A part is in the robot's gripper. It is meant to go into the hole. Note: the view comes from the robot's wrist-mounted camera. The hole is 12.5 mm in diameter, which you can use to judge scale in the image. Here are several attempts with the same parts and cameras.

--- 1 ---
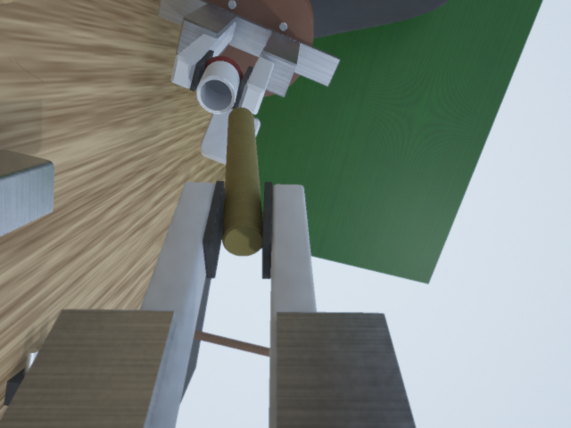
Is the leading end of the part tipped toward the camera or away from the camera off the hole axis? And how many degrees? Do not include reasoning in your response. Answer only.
Away, 2°

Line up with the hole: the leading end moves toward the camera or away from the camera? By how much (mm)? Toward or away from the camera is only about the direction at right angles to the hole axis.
Toward, 6 mm

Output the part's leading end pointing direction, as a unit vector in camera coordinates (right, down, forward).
[-0.10, -0.58, 0.81]

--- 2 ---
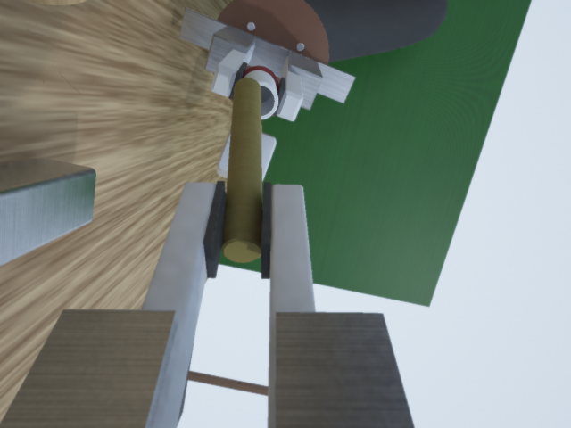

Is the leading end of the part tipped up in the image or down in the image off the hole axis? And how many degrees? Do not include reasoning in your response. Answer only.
Up, 16°

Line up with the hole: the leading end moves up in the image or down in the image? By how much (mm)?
Down, 6 mm

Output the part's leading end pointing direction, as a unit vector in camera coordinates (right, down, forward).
[-0.05, -0.74, 0.67]

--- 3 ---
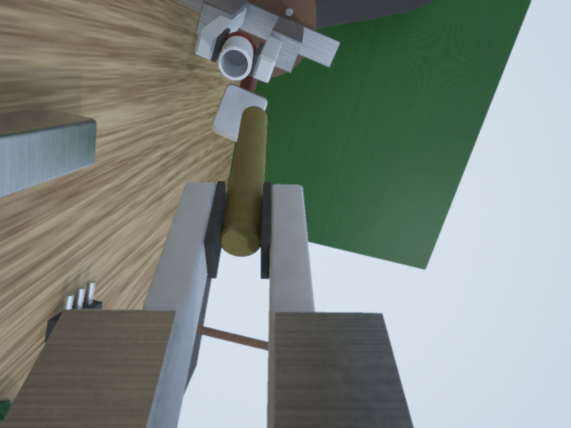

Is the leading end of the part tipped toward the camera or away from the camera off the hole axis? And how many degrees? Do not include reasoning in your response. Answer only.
0°

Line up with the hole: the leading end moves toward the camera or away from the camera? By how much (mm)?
Toward, 8 mm

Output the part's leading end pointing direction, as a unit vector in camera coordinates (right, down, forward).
[-0.02, -0.59, 0.81]

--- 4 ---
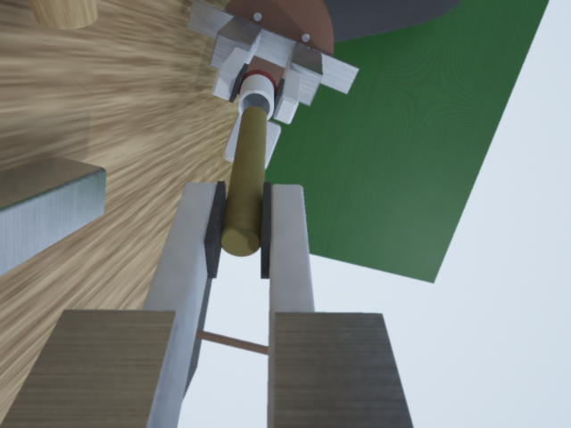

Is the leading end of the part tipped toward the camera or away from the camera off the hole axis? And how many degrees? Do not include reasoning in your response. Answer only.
0°

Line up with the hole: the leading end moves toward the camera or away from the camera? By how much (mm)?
0 mm

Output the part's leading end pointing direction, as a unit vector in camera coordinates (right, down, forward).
[-0.02, -0.59, 0.81]

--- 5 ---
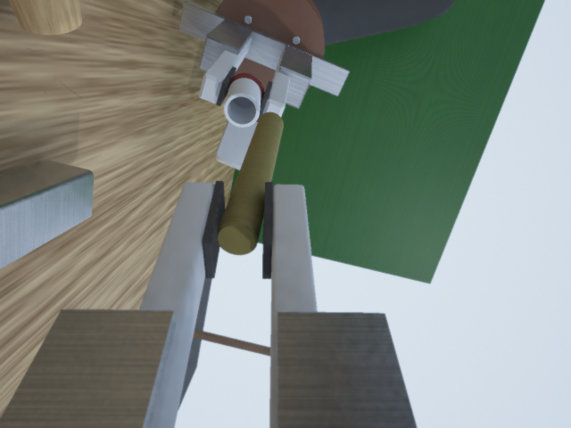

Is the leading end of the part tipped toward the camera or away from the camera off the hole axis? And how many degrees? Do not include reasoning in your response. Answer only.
Away, 2°

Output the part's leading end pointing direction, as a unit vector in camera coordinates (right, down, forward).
[0.08, -0.56, 0.83]
